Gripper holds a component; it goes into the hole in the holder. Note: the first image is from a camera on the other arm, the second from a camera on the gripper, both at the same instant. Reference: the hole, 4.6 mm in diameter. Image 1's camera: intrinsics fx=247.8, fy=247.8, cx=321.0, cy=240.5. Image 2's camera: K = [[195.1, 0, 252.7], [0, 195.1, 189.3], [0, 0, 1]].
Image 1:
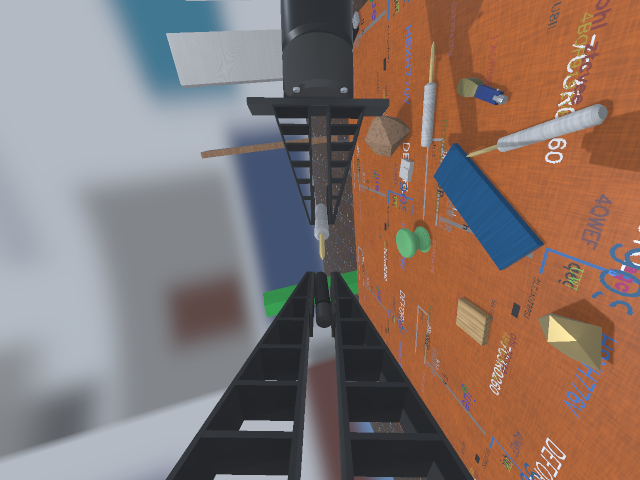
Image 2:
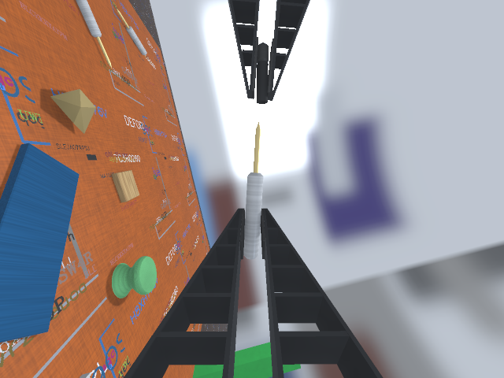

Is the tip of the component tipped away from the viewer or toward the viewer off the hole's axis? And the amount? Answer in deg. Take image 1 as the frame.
0°
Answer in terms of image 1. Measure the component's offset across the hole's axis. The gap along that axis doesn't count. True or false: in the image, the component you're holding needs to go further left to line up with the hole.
True
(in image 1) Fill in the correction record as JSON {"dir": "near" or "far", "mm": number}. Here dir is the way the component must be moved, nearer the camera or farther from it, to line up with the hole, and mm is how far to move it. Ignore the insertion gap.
{"dir": "far", "mm": 3}
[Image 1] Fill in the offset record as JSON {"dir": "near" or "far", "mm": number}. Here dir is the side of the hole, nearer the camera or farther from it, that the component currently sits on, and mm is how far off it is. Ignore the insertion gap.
{"dir": "near", "mm": 3}
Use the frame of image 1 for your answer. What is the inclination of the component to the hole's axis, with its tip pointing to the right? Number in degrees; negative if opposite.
-3
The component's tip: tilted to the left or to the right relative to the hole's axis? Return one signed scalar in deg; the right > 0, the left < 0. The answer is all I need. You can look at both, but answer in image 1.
-3
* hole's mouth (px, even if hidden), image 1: (320, 277)
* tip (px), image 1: (322, 259)
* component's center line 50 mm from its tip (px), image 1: (321, 225)
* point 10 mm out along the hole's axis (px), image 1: (319, 267)
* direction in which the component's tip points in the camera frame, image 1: [0.01, 0.46, -0.89]
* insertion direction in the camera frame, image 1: [0.06, 0.45, -0.89]
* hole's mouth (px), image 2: (262, 102)
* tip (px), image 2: (258, 122)
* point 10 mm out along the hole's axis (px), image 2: (261, 118)
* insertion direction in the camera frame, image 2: [0.01, -1.00, -0.10]
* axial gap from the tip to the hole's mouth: 13 mm
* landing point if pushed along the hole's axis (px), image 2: (259, 100)
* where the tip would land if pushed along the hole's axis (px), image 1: (324, 272)
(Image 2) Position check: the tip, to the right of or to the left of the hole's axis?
left
